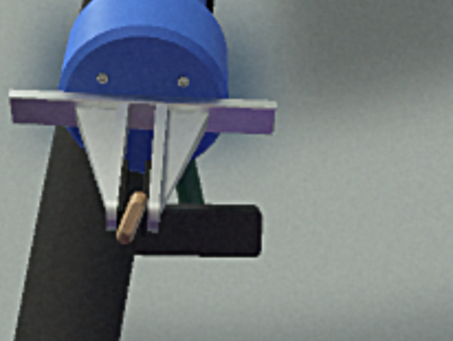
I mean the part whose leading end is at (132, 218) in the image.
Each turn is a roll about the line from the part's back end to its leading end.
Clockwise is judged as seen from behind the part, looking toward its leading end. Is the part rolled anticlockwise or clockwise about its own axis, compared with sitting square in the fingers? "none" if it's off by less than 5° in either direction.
anticlockwise
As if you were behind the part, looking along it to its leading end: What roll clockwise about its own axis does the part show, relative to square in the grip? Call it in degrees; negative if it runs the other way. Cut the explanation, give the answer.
-20
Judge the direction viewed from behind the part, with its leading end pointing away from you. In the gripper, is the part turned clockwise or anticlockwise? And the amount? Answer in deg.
20° anticlockwise
